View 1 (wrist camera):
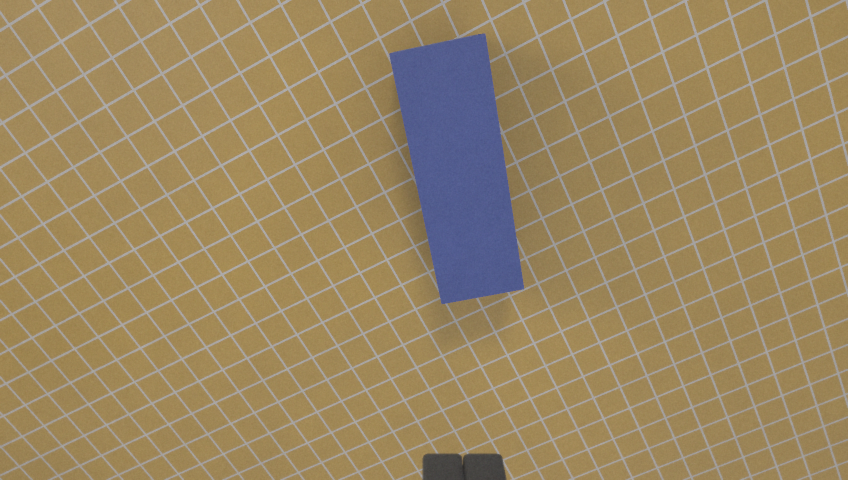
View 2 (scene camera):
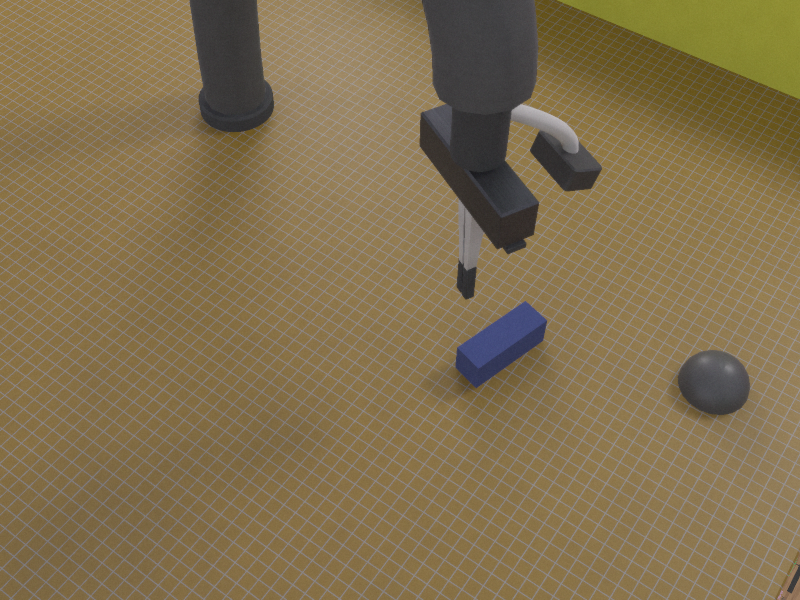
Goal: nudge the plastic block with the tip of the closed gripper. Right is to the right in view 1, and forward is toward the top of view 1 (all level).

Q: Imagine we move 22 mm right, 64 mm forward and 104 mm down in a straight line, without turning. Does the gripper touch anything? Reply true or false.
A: true
